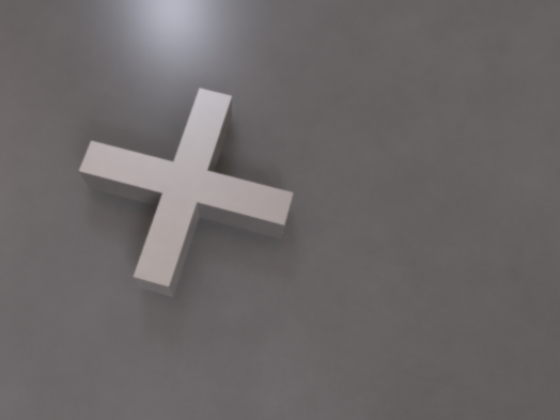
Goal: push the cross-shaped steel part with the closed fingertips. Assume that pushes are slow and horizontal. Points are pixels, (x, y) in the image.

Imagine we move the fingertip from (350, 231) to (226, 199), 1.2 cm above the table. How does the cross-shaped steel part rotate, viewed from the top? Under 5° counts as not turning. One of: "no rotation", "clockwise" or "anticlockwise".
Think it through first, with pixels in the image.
In the image, it goes mostly left.
The center of mass is at (186, 190).
The push's line passes through the center of mass.
Pushing left, through the center of mass, slides it with almost no turn.
Answer: no rotation
